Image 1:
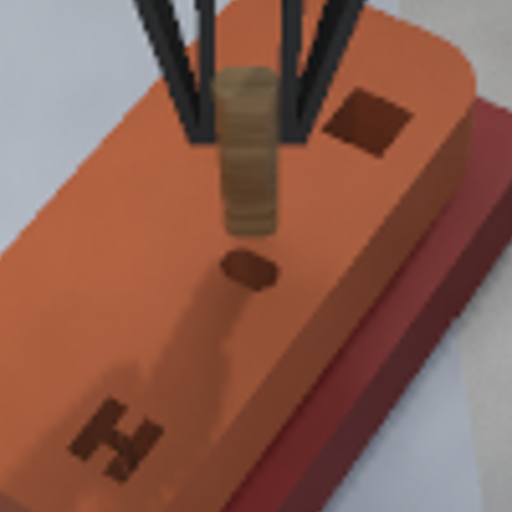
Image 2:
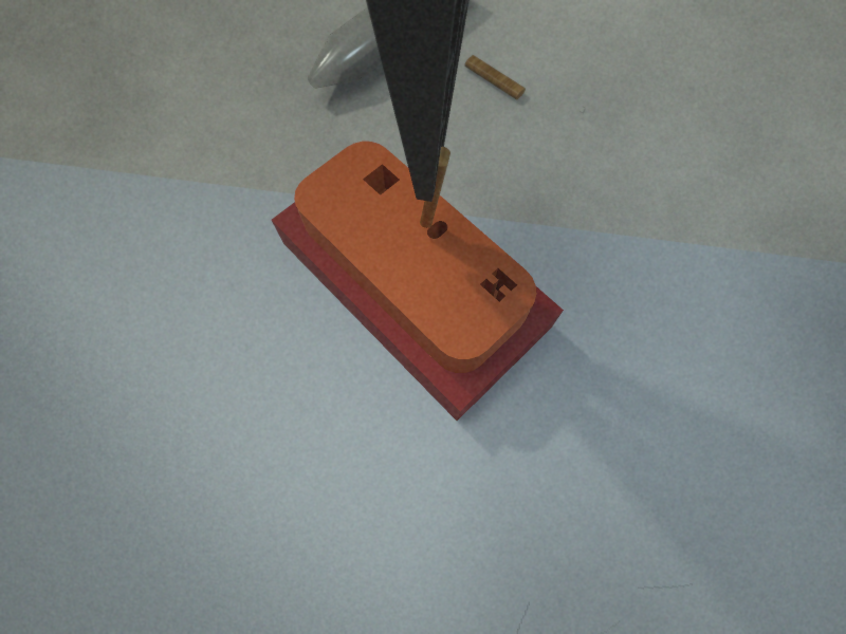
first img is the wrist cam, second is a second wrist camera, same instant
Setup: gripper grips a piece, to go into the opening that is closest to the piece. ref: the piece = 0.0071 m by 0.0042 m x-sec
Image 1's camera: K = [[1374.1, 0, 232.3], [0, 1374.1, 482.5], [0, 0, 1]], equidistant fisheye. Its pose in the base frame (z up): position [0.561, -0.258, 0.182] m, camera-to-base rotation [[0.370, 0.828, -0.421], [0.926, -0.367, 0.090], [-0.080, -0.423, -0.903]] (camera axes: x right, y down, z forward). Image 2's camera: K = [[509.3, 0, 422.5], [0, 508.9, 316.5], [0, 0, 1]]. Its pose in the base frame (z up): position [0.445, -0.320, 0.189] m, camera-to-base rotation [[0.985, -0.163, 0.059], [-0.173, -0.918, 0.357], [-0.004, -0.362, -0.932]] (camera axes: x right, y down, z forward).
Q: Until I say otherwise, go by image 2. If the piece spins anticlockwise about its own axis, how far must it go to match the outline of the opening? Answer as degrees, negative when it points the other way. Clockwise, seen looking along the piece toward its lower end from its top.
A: -34.5
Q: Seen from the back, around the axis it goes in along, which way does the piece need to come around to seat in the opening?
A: Clockwise
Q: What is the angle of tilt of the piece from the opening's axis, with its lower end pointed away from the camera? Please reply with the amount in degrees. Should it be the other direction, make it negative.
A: -1.5
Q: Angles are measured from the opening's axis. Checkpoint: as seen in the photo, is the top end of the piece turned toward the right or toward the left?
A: right
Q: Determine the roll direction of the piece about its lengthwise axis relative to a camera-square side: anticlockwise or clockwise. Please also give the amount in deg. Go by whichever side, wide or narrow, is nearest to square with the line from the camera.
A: 0.2° anticlockwise
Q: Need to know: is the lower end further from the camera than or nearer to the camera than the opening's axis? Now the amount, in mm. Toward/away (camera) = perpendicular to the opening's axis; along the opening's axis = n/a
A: 1 mm further
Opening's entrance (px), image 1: (249, 269)
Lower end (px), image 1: (251, 223)
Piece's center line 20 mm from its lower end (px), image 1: (247, 139)
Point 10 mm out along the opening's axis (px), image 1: (244, 223)
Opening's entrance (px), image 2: (437, 229)
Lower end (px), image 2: (426, 219)
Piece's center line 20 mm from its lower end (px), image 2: (435, 182)
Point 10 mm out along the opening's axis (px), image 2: (438, 213)
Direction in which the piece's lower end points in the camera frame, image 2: [-0.13, 0.38, 0.92]
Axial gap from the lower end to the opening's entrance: 5 mm
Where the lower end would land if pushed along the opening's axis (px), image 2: (426, 226)
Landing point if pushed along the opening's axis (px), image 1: (253, 244)
